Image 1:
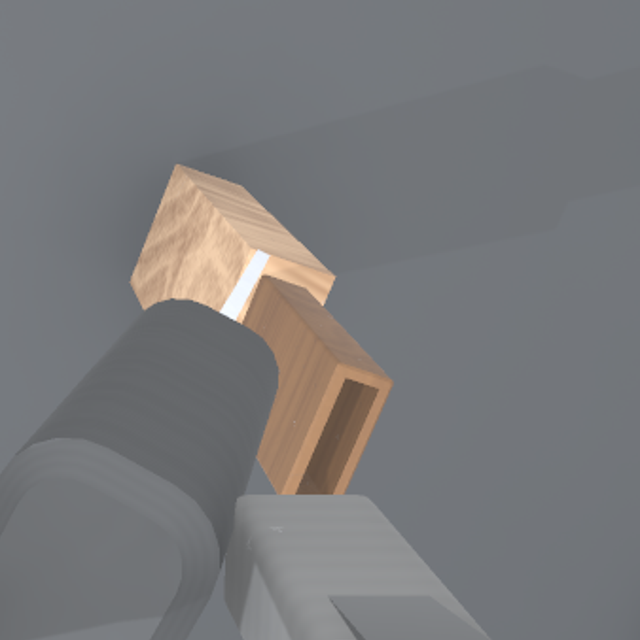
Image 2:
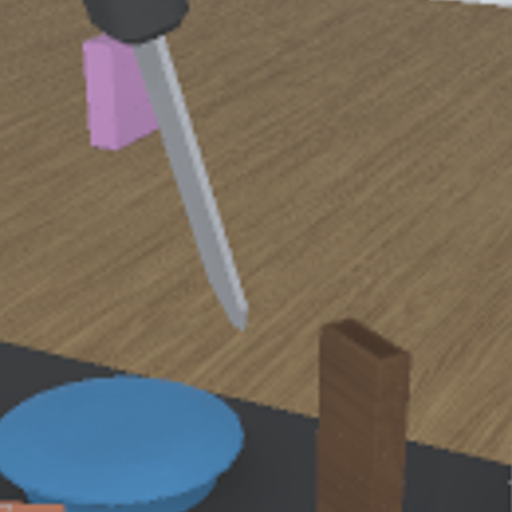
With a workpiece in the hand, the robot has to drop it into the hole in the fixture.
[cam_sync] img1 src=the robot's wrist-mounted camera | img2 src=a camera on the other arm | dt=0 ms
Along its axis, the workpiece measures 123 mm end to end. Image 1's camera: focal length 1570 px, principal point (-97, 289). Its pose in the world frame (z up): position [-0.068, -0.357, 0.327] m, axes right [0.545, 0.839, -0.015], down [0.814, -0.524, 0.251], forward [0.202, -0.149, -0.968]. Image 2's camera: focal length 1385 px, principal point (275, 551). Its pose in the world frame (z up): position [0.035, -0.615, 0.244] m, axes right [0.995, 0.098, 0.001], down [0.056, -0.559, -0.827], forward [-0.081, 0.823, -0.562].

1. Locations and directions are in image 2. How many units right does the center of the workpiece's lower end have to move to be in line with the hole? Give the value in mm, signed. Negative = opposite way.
27

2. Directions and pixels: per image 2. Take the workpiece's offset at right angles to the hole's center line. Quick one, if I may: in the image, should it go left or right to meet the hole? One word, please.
right

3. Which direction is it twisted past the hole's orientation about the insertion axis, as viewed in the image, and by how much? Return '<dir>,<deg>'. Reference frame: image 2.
clockwise,6

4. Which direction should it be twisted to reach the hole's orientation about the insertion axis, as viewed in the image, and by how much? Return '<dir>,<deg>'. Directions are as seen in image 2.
counterclockwise,6

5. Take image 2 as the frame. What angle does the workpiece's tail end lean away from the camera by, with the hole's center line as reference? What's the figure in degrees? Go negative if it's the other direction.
-10

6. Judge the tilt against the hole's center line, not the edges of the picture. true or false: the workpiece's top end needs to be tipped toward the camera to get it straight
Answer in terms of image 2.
false

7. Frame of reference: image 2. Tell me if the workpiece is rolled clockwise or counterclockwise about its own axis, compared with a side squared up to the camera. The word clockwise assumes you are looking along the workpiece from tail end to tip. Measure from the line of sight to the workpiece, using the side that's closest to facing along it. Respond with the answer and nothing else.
Counterclockwise

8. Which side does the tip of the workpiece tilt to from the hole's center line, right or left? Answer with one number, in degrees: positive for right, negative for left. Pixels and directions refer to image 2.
14

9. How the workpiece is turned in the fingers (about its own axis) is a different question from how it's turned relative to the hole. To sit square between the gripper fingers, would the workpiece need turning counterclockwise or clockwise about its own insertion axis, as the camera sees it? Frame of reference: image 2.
Counterclockwise

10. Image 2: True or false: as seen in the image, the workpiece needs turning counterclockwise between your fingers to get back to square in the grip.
True

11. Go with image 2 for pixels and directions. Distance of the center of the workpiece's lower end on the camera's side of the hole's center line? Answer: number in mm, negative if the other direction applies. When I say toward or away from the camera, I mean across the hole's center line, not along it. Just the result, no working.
-2

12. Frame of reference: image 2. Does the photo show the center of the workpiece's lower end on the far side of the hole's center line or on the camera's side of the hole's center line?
Far side
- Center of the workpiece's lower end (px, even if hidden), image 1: (241, 292)
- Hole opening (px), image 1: (336, 442)
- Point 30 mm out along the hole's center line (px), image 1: (398, 526)
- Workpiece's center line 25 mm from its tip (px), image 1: (223, 325)
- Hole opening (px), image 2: (365, 338)
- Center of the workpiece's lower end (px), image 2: (238, 325)
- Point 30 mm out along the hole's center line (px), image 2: (370, 199)
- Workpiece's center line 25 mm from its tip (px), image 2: (205, 223)
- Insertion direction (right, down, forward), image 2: [0.00, 0.83, 0.56]
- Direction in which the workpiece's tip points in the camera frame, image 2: [0.24, 0.70, 0.67]
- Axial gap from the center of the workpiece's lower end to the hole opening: 2 mm
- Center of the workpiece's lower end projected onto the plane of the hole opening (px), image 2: (238, 334)
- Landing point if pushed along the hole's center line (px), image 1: (239, 289)
